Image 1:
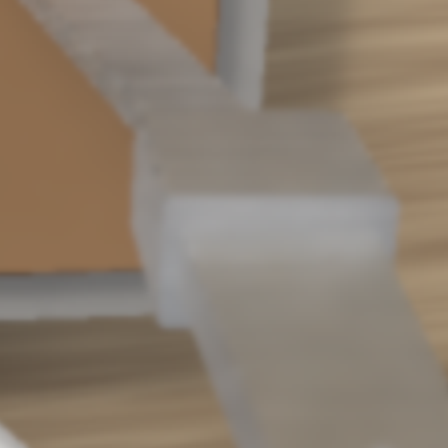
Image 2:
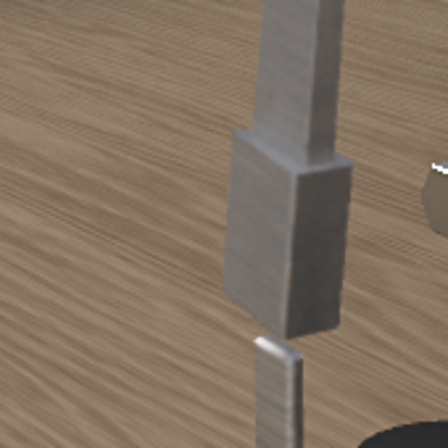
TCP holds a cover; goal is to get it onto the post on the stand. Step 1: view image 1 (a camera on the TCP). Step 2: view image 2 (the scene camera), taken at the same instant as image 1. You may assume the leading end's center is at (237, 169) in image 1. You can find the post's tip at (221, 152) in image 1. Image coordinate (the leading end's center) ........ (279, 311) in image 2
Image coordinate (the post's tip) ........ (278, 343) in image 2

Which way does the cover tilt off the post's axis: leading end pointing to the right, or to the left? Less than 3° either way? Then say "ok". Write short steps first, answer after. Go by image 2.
Leading end at (279, 311)
30 mm back along its center line: (301, 30)
If it were straight, that would be at (277, 20)
The difference has a component of 23.8 px to the right
At about 10.26 px/mm, that's 23.8 / 10.26 = 2.3 mm
Its back end leans asin(2.3 / 30) = 4° that way, so its leading end points to the left
=> left
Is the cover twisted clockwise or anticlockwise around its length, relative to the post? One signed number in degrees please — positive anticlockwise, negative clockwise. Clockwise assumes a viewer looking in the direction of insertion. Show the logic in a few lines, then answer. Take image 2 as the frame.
Across its leading end, its midline runs from (249, 317) to (308, 304)
Matched to the post, that would run from (249, 317) to (308, 304)
So it's rolled about 0°
=> 0
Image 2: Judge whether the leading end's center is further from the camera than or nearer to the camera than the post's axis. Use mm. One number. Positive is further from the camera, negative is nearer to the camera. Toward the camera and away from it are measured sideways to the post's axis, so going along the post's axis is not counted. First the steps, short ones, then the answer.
Image 2: leading end at (279, 311), post at (278, 343)
Image 1: leading end at (237, 169), post at (221, 152)
Let g be the gap along the axis, d the offset away from image 2's camera, and s the offset to the right in image 2
s ≈ 0.1 mm
In image 2 it looks 3.2 mm out along the axis: 0.93 g + 0.36 d = 3.2
In image 1 it looks 1.3 mm out along the axis: 0.35 g + 0.91 d + 0.21 s = 1.3
Solving: g = 3.4 mm, d = 0.1 mm
=> 0.1
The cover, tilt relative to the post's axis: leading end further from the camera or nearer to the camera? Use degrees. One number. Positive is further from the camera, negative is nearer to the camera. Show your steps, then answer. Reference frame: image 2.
If it were straight, the cover would be seen about 70° from end-on
It's seen about 64° from end-on
Its back end leans 70 - 64 = 6° nearer to the camera, so its leading end points further from the camera
=> 6
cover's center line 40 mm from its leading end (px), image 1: (342, 415)
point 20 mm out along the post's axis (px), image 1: (316, 250)
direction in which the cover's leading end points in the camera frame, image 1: [0.00, -0.48, 0.88]
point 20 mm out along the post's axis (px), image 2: (277, 153)
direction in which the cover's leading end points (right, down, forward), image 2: [-0.08, 0.95, 0.30]
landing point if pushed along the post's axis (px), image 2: (279, 343)
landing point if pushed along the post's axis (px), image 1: (222, 154)
